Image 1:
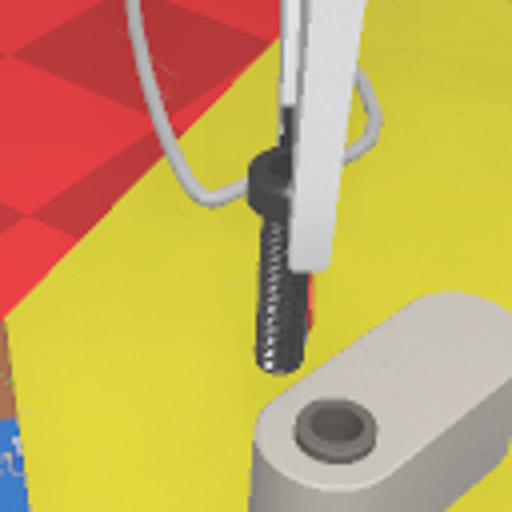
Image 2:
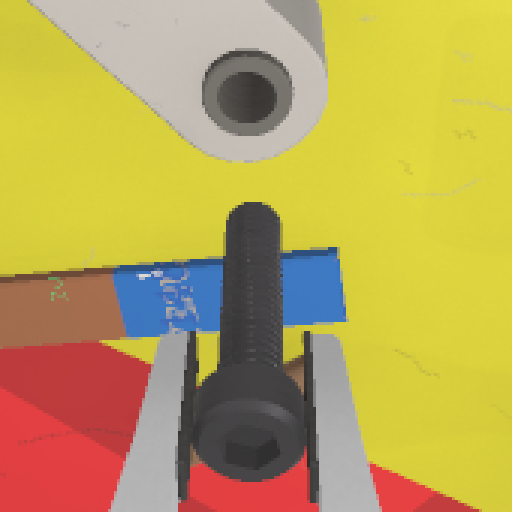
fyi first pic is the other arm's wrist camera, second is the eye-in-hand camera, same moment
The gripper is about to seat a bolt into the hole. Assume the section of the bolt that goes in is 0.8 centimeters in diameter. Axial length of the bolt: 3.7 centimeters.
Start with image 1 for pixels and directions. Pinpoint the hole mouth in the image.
(336, 424)
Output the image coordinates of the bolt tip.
(278, 359)
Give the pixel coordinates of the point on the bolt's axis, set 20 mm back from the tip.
(284, 262)
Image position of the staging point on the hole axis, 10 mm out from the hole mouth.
(342, 381)
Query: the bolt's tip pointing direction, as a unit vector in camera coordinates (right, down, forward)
[-0.05, 0.71, 0.70]
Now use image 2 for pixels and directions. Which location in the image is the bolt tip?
(253, 222)
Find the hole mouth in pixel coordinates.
(246, 98)
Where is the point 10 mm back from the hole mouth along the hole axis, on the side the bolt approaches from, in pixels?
(245, 133)
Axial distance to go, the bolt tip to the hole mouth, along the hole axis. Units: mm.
15.9 mm
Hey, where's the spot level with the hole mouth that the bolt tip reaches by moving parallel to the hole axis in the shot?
(255, 159)
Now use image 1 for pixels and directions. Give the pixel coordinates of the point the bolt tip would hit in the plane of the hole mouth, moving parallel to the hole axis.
(272, 430)
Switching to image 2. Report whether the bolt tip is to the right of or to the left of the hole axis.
Right
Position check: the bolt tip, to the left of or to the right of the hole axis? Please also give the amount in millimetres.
1.7 mm right
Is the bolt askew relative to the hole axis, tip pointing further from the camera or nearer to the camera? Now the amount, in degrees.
1° nearer
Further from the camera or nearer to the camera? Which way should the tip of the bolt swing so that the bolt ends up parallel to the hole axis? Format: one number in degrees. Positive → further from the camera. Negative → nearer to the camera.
1
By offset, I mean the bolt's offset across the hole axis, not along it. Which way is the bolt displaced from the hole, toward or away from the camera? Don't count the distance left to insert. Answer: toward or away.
away
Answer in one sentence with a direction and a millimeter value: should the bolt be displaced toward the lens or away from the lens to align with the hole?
It should be displaced 10.9 mm toward the lens.
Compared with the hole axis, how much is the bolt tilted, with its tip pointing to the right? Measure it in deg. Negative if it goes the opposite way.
0
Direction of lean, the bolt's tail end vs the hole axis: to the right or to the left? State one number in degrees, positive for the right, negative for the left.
0
